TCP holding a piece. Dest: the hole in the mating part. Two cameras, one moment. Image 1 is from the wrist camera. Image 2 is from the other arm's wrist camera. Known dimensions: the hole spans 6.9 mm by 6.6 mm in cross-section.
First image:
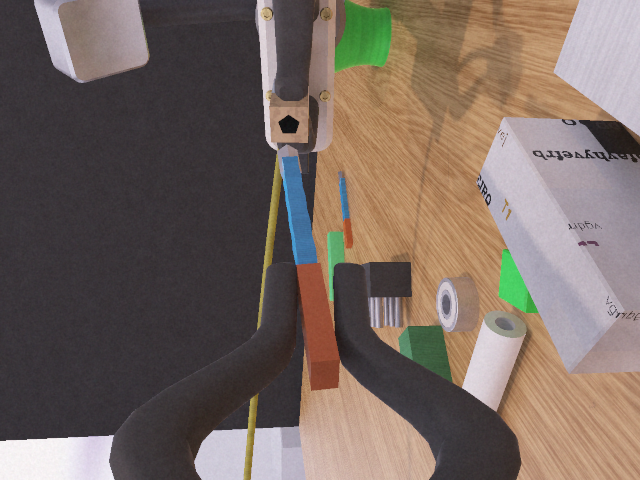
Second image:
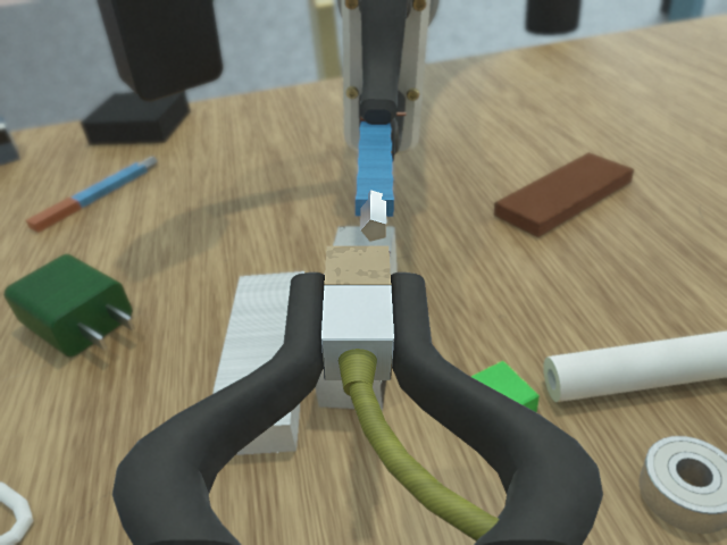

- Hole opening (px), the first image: (289, 125)
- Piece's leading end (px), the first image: (287, 153)
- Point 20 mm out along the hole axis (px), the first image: (286, 155)
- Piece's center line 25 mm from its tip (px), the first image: (295, 199)
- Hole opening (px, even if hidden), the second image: (357, 267)
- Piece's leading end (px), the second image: (374, 230)
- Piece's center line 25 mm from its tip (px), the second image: (374, 177)
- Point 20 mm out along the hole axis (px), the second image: (357, 207)
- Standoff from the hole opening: 12 mm
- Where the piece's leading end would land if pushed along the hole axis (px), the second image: (375, 267)
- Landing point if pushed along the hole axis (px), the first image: (288, 135)
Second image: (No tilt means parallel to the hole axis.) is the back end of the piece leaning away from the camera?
yes
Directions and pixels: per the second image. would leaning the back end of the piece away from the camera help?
no
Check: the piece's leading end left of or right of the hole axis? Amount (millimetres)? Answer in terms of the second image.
4 mm right
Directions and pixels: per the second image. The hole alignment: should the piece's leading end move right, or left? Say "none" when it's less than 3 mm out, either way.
Left
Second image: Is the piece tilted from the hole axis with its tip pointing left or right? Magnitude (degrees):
1° left
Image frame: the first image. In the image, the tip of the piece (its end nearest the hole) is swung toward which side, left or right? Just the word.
left
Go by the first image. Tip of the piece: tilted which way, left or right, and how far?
8° to the left
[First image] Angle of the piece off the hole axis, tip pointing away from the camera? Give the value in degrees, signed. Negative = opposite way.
-1
